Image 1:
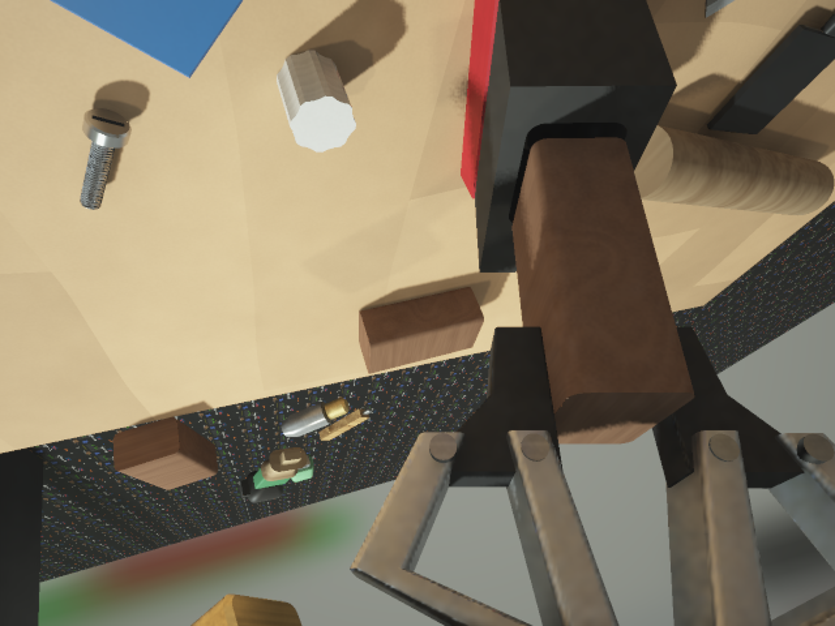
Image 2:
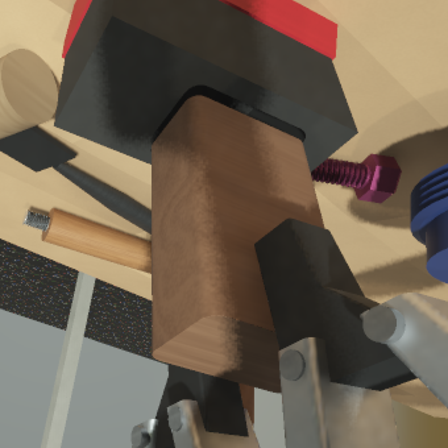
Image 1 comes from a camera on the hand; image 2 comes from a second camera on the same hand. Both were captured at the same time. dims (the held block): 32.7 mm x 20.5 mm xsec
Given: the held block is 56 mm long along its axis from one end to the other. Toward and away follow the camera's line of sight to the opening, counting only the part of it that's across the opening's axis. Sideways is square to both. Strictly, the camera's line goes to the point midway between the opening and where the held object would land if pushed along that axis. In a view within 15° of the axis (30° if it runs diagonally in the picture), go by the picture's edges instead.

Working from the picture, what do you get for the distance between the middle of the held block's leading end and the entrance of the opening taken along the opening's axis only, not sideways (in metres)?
0.003 m
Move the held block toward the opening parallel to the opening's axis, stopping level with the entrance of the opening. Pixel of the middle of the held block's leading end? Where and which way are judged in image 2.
(224, 139)
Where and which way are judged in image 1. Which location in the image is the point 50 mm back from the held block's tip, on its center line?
(598, 390)
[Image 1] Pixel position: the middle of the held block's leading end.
(563, 191)
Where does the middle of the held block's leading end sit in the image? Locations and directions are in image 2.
(225, 147)
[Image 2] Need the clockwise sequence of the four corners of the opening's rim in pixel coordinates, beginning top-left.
(194, 79), (312, 134), (252, 188), (145, 144)
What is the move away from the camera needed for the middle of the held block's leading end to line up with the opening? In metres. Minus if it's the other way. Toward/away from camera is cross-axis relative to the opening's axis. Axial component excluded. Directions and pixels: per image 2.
0.000
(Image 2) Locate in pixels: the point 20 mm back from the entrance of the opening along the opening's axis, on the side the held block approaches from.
(234, 198)
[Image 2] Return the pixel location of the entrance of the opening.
(226, 139)
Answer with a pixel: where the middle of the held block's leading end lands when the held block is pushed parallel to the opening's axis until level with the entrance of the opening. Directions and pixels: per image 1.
(561, 181)
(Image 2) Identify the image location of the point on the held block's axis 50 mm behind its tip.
(248, 328)
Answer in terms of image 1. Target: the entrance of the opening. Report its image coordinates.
(561, 179)
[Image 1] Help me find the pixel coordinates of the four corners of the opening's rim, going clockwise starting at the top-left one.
(529, 123), (632, 122), (587, 224), (506, 224)
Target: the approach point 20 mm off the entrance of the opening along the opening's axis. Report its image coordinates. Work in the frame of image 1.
(573, 247)
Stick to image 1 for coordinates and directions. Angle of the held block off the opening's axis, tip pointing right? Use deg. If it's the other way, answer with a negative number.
0
